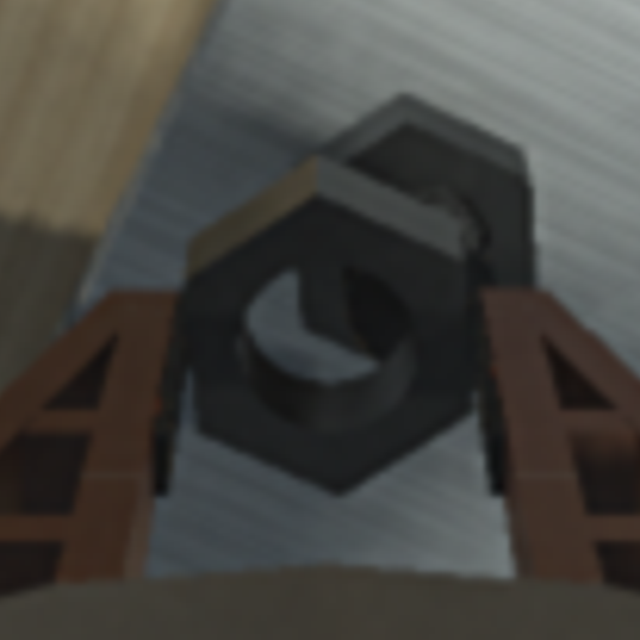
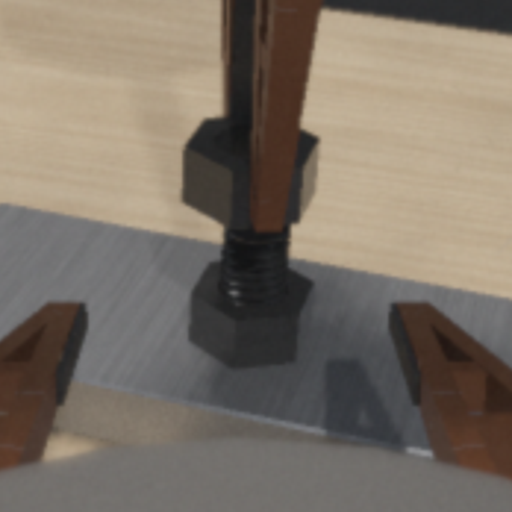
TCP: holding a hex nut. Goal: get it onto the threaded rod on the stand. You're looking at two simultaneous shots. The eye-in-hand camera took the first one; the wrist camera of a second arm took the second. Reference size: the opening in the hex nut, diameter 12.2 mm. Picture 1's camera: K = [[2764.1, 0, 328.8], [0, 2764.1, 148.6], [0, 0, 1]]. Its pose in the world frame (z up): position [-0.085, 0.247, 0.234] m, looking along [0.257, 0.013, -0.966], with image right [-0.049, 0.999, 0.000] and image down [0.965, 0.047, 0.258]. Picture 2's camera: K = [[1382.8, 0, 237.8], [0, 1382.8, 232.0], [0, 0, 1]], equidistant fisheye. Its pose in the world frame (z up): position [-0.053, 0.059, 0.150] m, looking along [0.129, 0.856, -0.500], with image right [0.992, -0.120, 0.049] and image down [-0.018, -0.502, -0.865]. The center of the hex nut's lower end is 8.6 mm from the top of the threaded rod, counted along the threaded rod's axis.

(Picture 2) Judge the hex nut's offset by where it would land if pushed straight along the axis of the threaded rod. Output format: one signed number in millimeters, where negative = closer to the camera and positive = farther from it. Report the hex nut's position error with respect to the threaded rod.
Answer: -7.4
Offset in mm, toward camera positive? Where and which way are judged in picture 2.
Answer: 7.4 mm
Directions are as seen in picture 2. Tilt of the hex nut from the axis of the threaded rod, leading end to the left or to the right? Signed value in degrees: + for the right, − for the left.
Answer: 0
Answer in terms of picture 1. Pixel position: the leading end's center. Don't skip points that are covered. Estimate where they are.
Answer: (329, 301)
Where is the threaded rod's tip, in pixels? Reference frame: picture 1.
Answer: (420, 304)
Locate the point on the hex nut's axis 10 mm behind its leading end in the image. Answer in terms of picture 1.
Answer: (329, 347)
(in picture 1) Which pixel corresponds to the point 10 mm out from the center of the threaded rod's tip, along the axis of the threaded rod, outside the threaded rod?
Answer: (425, 348)
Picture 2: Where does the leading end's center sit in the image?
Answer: (249, 198)
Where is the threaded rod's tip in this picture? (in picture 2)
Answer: (257, 223)
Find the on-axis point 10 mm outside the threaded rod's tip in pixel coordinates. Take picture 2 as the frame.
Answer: (260, 170)
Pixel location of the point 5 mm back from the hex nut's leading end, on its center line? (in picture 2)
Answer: (250, 171)
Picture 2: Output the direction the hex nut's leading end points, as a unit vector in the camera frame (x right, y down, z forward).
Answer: [-0.05, 0.87, 0.50]
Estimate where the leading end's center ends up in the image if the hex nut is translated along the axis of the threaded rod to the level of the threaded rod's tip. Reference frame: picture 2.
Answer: (246, 245)
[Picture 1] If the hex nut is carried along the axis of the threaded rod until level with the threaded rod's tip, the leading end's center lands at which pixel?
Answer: (329, 265)
